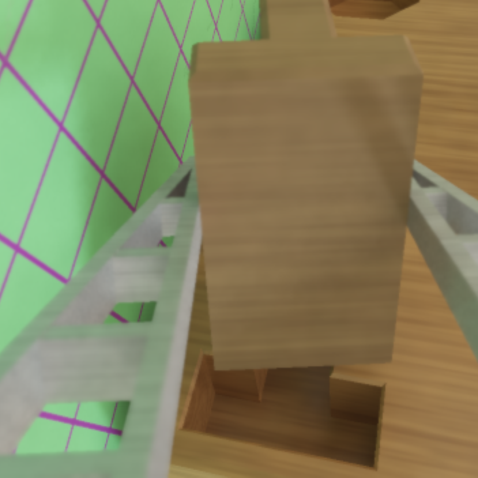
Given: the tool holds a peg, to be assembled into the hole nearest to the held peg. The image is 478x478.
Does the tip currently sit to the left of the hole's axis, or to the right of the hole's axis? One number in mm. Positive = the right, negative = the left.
1.8
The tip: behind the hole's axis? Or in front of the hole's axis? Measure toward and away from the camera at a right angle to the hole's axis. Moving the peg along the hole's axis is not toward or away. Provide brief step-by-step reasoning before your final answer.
Tip at (296, 300), hole at (293, 352)
Gap along the axis ≈ 10.2 mm
Pushed straight in, it lands at (298, 324)
Its miss has a component of 27.5 px away from the viewer
Scale that way ≈ 4.31 px/mm
Offset = 27.5 / 4.31 = 6.4 mm
=> behind
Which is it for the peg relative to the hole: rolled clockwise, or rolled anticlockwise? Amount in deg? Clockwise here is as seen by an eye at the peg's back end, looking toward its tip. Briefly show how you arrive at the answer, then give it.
Across its tip, its midline runs from (222, 303) to (370, 297)
Matched to the hole, that would run from (225, 288) to (371, 313)
So it's rolled about 15° anticlockwise
=> anticlockwise, 15°
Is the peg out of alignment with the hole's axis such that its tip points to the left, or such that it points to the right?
left
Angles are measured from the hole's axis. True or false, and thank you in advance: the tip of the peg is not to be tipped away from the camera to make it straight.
False
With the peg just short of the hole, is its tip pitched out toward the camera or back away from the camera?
Out toward the camera
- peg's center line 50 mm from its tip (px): (297, 108)
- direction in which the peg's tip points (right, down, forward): [0.02, 0.85, 0.52]
